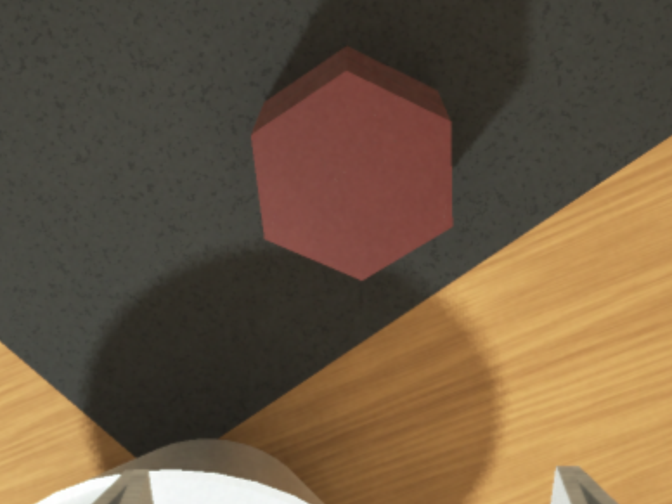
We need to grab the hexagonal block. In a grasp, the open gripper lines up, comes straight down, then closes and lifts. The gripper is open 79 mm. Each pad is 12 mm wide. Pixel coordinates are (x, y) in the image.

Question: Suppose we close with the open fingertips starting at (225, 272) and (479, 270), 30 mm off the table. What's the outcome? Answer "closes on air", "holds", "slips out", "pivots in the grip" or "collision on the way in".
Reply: slips out
